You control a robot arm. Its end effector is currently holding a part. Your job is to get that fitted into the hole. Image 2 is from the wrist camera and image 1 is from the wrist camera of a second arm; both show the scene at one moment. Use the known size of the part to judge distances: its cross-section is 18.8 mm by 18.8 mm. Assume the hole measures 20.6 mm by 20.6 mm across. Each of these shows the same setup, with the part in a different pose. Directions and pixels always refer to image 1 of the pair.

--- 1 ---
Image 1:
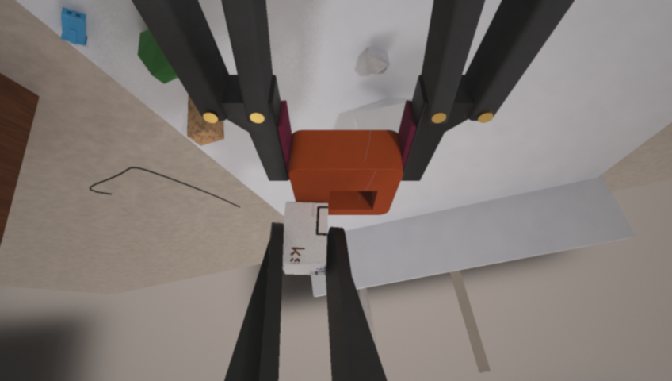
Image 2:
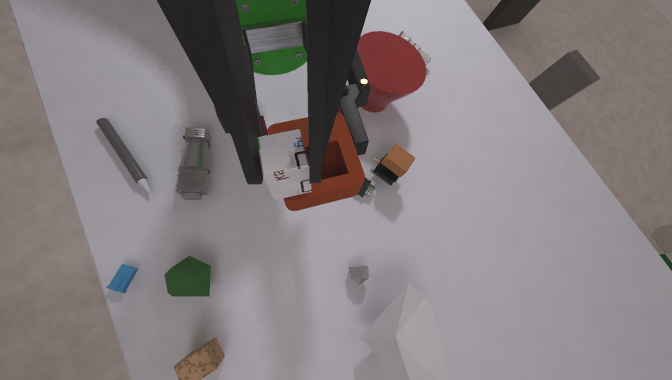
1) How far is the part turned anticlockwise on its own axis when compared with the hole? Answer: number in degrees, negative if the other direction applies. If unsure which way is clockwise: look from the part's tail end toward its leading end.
-1
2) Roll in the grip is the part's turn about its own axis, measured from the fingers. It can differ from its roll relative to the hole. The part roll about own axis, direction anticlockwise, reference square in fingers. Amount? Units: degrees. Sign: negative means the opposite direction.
12
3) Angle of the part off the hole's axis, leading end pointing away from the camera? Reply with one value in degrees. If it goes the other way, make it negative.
2
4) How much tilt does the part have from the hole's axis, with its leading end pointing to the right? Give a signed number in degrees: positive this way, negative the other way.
1
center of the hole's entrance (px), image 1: [352, 200]
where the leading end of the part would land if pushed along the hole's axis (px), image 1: [308, 206]
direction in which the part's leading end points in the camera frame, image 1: [0.02, -0.87, 0.49]

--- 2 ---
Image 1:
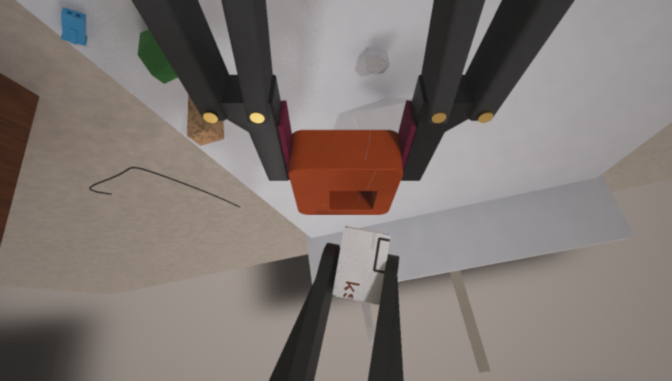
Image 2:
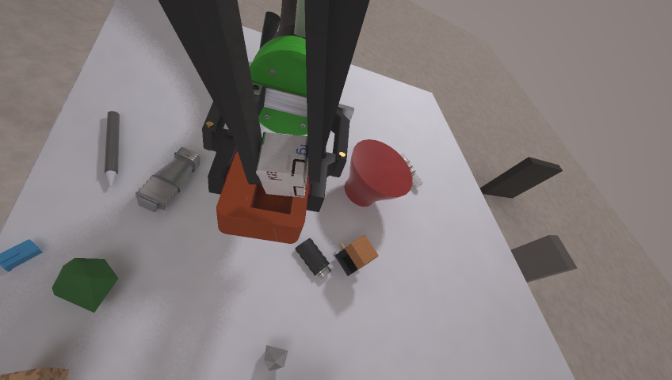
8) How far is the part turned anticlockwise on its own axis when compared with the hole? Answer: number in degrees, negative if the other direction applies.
1
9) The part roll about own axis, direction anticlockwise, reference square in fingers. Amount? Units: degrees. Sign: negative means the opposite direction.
-7
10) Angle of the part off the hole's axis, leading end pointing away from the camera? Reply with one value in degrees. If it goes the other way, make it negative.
-19
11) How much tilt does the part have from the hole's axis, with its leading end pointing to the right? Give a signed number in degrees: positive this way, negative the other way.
12
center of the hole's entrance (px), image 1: [352, 200]
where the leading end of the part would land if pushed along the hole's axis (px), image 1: [364, 199]
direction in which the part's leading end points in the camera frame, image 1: [0.18, -0.98, 0.13]

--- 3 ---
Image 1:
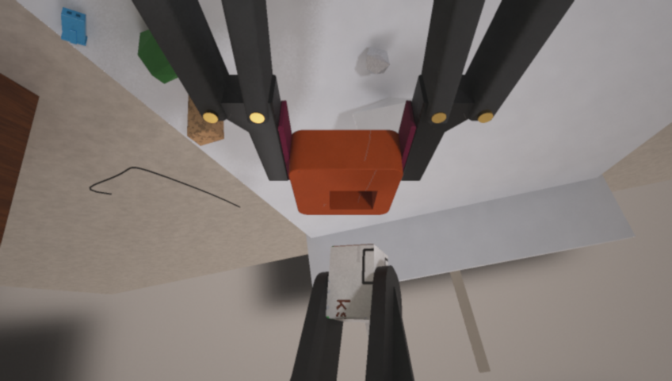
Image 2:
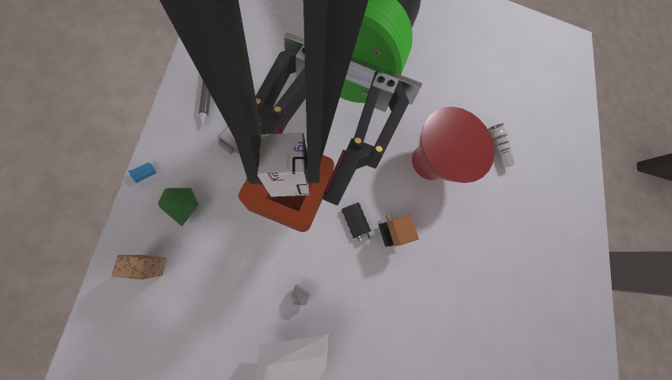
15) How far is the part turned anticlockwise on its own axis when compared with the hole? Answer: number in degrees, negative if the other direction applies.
25
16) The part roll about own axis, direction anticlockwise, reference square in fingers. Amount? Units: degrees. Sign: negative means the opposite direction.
0
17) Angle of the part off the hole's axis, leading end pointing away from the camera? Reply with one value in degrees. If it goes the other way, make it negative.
-1
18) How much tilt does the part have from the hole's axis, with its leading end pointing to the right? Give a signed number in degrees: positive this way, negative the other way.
4
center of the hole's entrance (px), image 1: [352, 200]
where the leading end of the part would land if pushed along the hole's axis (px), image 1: [358, 202]
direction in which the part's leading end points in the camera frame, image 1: [0.06, -0.90, 0.43]

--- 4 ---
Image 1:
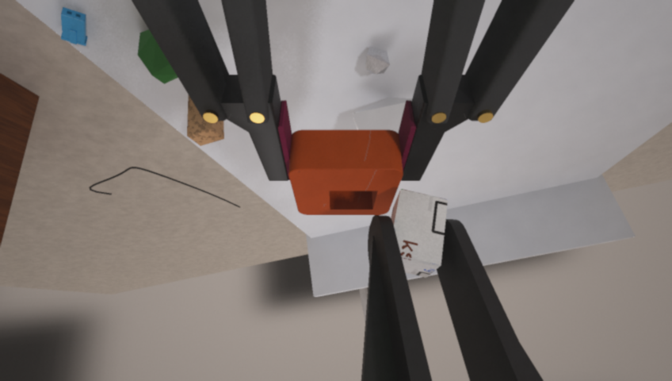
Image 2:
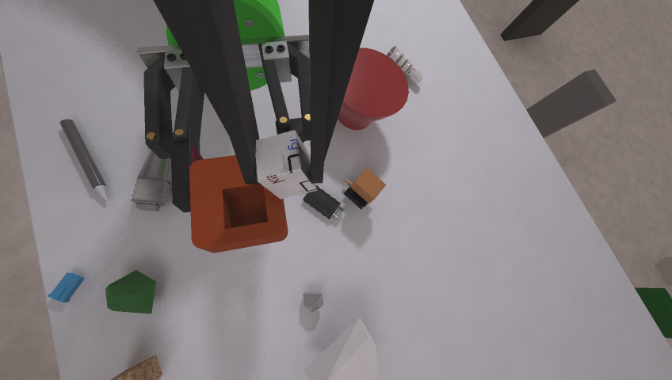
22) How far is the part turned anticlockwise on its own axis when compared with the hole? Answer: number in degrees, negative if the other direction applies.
0
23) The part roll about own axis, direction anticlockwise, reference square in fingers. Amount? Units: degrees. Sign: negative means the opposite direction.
8
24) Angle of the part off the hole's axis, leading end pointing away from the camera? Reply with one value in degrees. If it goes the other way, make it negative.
3
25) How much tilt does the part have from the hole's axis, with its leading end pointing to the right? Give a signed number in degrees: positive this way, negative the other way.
14
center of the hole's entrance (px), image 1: [352, 200]
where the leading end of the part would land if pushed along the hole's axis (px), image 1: [417, 192]
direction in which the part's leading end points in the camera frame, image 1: [0.25, -0.86, 0.45]

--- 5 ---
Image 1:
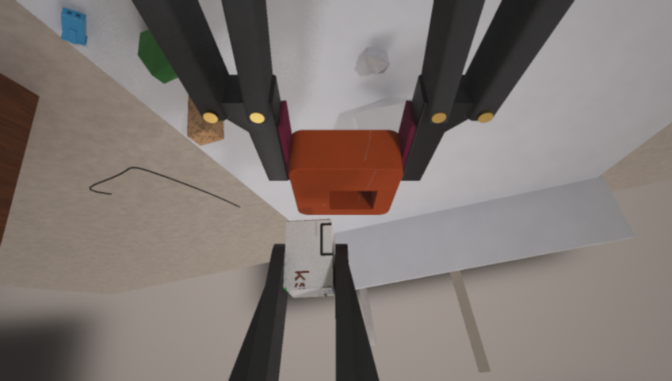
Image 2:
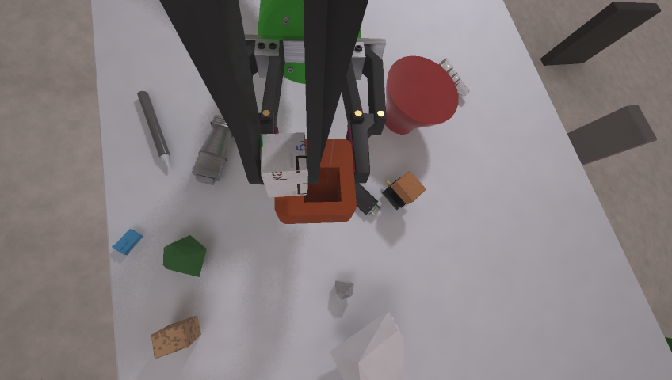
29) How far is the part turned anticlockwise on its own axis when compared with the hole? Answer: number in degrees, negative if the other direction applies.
4
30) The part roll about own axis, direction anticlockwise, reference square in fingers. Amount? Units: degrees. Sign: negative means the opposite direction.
4
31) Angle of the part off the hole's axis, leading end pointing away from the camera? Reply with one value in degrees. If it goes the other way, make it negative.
1
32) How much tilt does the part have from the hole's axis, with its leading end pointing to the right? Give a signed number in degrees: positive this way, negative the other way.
-2
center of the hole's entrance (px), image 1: [352, 200]
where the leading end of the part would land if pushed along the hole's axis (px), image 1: [312, 202]
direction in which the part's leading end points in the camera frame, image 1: [-0.03, -0.88, 0.47]
